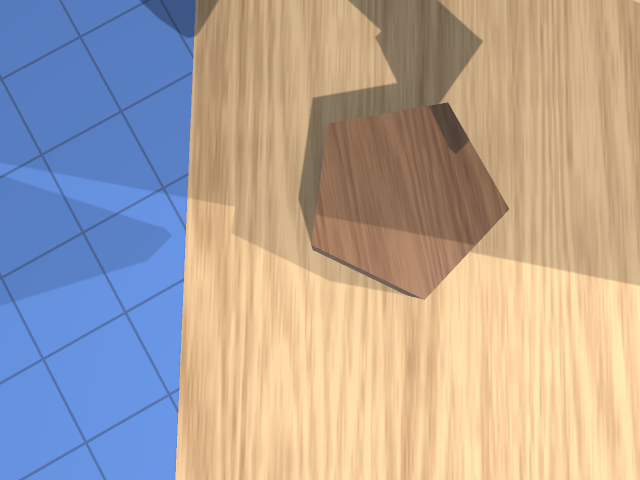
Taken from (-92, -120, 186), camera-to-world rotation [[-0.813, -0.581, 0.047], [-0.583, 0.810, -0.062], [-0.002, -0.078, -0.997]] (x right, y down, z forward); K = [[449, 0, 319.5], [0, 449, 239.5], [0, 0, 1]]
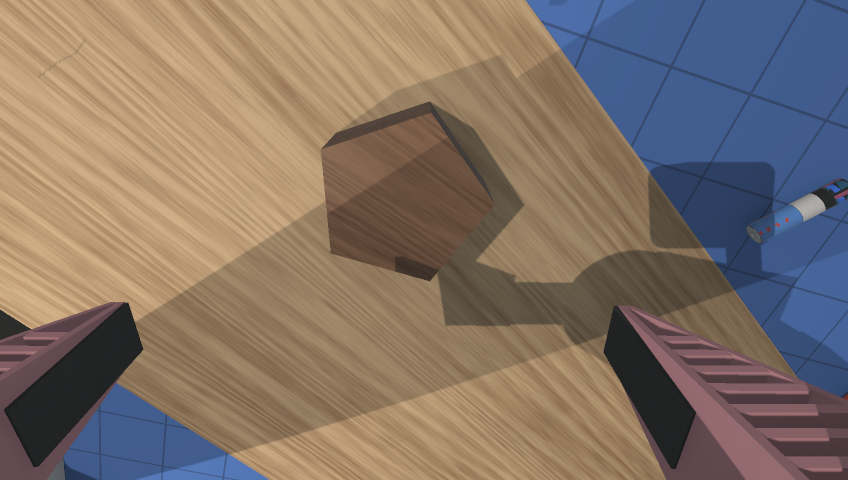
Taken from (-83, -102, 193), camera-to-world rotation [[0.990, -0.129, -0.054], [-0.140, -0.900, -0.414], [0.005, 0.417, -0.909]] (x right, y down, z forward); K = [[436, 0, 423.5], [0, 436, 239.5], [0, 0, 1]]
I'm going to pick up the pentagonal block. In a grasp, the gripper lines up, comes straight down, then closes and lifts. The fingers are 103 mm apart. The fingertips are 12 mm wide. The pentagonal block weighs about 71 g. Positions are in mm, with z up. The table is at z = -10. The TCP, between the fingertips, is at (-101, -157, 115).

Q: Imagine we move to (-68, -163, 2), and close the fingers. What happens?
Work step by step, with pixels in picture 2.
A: Open fingertips: (359, 180) and (586, 182)
Their height above the table: 12 mm
Way in: a finger hits the pentagonal block at (350, 181).
Answer: A finger hits the pentagonal block on the way in.

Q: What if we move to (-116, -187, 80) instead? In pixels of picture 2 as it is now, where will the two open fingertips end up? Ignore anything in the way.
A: (196, 343) and (517, 345)

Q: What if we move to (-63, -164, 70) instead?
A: (347, 245) and (674, 247)

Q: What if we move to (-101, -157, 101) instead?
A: (169, 293) and (586, 295)

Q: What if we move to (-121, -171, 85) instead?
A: (152, 313) and (501, 316)

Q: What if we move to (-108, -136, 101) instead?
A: (107, 219) and (558, 223)

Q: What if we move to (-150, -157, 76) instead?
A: (58, 269) and (397, 272)
